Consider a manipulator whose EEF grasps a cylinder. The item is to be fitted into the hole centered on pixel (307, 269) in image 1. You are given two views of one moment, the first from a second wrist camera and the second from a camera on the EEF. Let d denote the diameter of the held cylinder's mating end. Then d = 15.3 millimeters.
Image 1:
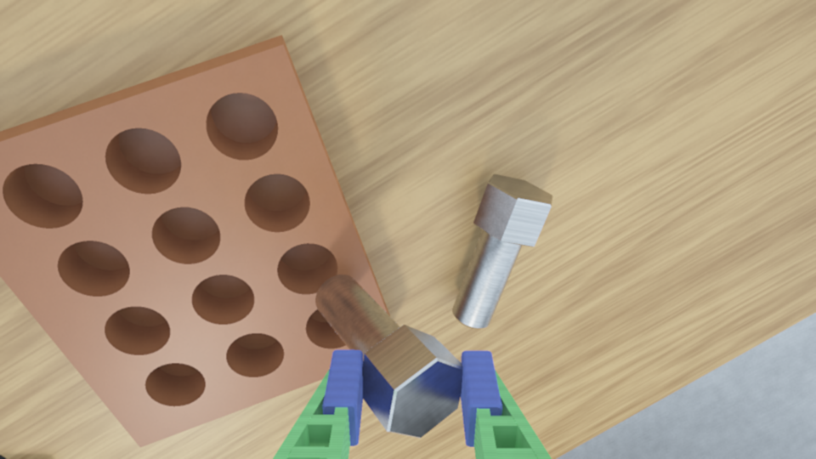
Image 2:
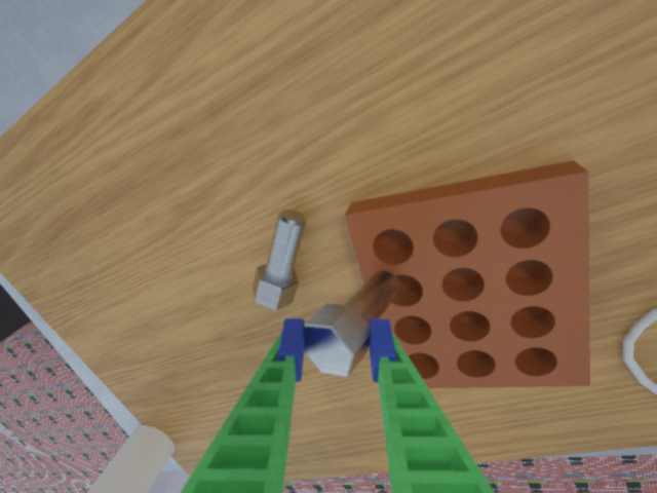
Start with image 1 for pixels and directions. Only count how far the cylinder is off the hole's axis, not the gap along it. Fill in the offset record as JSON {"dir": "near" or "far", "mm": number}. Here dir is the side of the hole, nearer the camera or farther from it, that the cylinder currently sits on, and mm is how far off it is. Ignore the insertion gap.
{"dir": "far", "mm": 7.4}
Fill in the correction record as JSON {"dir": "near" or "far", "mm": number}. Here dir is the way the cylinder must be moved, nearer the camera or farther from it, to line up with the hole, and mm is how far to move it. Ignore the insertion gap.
{"dir": "near", "mm": 7.4}
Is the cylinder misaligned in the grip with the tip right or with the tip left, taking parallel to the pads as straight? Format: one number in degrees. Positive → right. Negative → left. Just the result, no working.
-32
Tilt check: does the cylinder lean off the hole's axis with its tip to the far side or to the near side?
near side
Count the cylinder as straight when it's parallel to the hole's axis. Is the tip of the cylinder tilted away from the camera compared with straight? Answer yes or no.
no
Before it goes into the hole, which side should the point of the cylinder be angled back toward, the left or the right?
It should be angled back toward the right.
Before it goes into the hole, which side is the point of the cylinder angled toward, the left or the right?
It's angled toward the left.
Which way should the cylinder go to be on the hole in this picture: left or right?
left
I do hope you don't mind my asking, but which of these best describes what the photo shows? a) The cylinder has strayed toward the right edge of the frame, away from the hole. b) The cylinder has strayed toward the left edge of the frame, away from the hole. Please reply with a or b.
a
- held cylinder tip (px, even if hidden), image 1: (334, 292)
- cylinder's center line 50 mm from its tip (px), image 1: (417, 387)
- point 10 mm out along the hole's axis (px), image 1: (309, 286)
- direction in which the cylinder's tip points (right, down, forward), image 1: [-0.52, -0.40, 0.75]
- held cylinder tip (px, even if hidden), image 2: (387, 282)
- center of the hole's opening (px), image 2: (403, 291)
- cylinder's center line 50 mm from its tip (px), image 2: (333, 342)
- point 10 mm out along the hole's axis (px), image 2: (402, 302)
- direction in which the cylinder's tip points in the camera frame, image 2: [0.54, -0.38, 0.75]
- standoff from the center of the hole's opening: 4.9 mm
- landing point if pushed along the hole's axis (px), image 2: (388, 277)
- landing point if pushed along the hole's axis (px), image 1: (333, 284)
